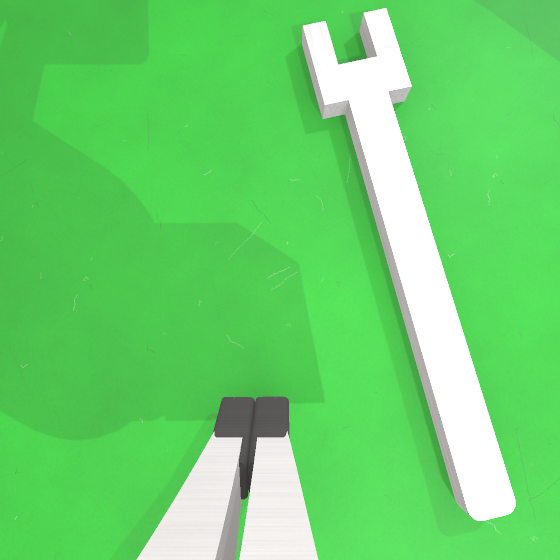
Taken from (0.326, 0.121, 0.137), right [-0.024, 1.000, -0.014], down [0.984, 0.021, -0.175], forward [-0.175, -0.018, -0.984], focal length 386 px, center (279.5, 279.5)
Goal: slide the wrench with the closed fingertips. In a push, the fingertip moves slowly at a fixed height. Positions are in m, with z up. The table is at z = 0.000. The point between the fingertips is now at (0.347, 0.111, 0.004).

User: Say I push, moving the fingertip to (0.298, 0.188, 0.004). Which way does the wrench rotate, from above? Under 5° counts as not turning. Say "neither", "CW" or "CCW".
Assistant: CCW

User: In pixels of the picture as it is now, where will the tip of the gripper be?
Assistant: (479, 274)

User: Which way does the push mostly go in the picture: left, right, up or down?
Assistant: right
